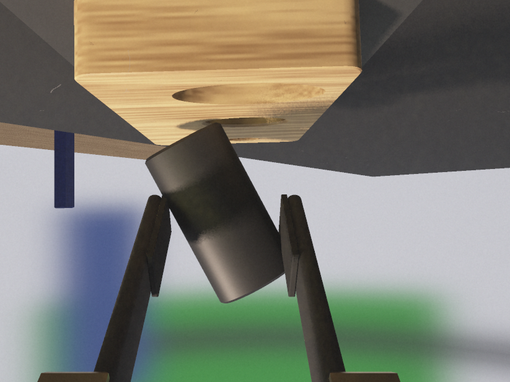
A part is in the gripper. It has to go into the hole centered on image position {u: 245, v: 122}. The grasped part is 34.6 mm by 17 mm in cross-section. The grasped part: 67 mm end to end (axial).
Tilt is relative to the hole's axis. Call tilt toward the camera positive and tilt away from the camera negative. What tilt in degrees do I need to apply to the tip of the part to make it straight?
-5.2°
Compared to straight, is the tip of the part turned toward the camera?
Yes
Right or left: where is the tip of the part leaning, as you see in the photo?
left
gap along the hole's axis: 8.3 mm
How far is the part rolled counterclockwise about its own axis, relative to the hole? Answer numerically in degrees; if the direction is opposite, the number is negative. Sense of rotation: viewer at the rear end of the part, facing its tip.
-3.0
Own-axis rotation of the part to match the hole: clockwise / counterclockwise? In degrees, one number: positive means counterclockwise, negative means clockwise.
3.0
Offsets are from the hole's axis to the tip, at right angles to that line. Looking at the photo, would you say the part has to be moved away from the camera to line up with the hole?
Yes
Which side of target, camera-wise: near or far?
Near.
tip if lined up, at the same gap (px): (245, 141)
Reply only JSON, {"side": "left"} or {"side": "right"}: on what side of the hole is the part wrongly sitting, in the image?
{"side": "left"}
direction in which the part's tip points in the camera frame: [-0.47, -0.88, -0.04]
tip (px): (181, 140)
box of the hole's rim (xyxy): [204, 117, 286, 126]
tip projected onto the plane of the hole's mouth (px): (181, 120)
